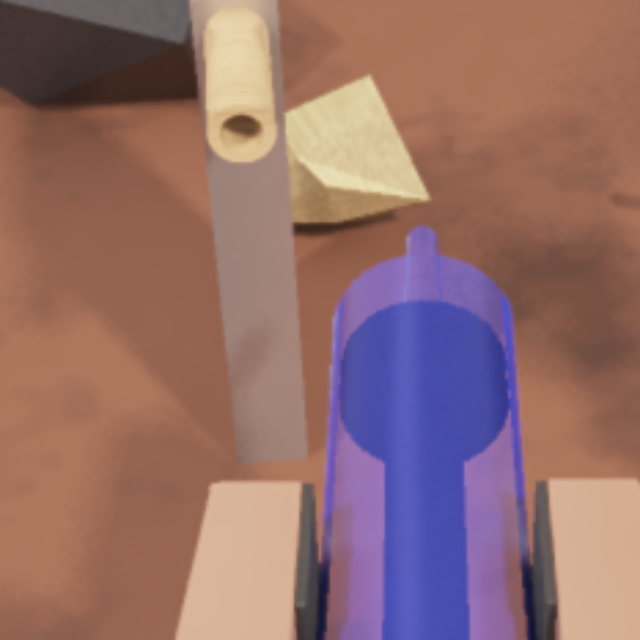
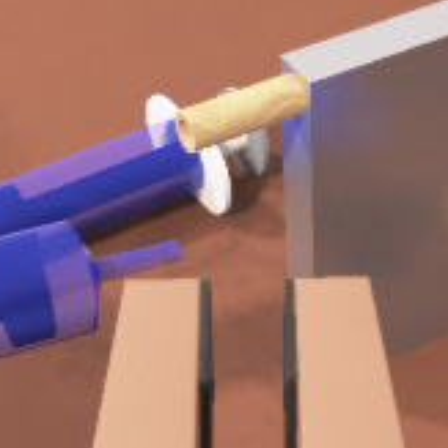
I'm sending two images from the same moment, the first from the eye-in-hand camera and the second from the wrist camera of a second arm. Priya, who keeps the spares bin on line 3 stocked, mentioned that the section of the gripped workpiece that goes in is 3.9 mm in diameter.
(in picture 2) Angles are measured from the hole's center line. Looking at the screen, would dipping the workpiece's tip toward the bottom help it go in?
No
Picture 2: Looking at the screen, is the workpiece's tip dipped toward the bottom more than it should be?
Yes
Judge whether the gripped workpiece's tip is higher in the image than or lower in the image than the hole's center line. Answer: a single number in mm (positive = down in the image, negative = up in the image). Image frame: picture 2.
18
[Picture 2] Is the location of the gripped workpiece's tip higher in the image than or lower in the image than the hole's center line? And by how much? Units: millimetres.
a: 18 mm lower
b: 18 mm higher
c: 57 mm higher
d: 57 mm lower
a
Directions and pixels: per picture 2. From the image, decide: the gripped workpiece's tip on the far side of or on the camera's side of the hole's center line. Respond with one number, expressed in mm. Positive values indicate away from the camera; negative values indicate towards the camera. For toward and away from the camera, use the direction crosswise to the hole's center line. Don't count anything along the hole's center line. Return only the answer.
-10
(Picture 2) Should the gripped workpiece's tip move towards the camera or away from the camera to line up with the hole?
away
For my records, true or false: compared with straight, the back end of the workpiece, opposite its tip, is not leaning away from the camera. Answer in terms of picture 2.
False
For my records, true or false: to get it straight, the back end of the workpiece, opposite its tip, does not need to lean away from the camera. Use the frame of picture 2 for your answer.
True
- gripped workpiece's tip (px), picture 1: [422, 239]
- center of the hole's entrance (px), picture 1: [241, 133]
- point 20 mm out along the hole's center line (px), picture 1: [247, 239]
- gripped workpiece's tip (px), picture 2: [178, 250]
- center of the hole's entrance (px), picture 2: [185, 132]
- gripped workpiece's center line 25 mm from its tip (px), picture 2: [28, 290]
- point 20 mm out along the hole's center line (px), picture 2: [76, 170]
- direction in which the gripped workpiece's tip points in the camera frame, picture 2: [0.92, -0.25, 0.30]
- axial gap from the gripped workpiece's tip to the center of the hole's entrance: 11 mm
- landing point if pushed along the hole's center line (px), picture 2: [241, 226]
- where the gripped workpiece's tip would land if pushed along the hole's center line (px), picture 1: [412, 180]
